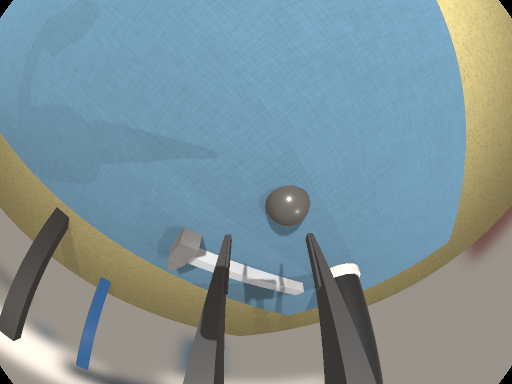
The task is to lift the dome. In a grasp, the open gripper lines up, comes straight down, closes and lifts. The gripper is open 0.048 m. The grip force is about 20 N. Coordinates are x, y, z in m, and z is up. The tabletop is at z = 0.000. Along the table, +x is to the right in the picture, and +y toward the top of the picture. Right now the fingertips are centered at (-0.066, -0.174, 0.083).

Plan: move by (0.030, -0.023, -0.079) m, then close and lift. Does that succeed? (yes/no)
no

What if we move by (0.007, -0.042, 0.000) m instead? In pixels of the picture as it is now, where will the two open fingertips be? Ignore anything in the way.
(245, 268) and (303, 266)

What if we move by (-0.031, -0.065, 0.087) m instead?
(195, 372) and (260, 376)

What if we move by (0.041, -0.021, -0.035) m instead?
(285, 217) and (337, 216)

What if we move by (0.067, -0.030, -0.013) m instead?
(318, 244) and (366, 239)
